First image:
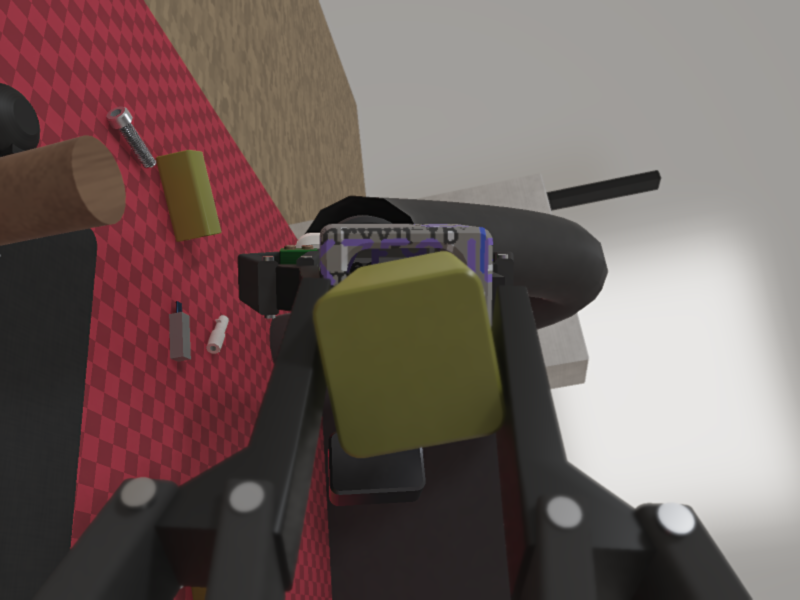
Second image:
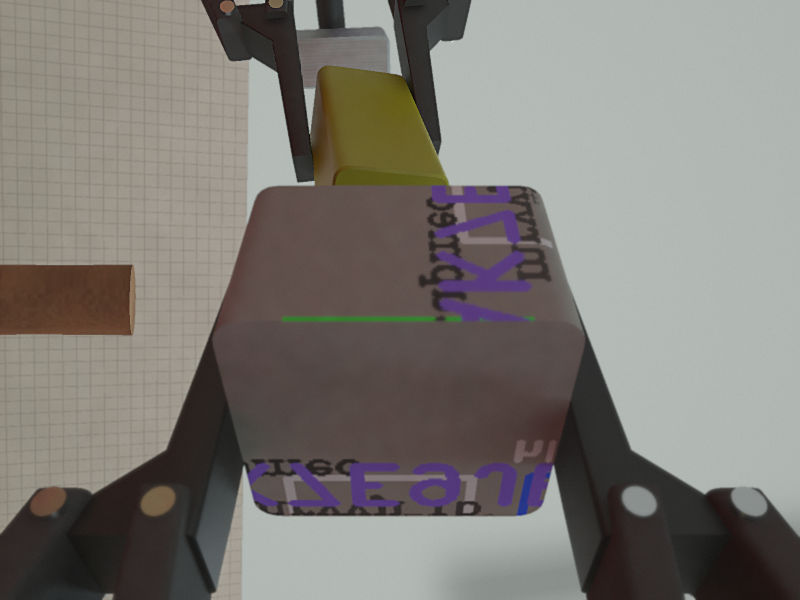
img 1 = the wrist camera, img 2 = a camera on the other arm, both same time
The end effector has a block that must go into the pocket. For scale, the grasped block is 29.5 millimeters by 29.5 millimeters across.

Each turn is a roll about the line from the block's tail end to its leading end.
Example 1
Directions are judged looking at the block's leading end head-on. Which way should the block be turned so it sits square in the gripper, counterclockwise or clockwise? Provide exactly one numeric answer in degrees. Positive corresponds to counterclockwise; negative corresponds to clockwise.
13
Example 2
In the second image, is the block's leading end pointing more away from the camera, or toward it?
Toward
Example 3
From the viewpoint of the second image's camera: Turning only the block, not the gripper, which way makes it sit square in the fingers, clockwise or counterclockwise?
Counterclockwise
